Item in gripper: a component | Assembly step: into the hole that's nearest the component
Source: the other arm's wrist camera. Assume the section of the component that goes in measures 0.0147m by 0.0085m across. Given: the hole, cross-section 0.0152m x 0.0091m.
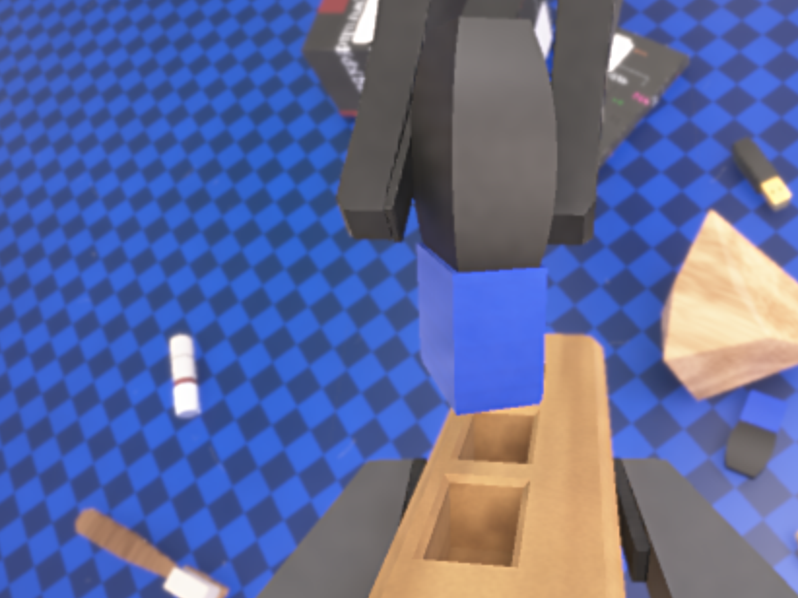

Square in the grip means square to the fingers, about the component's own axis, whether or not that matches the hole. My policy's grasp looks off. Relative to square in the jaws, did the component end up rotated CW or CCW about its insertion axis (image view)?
CCW
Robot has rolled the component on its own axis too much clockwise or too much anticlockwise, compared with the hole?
anticlockwise
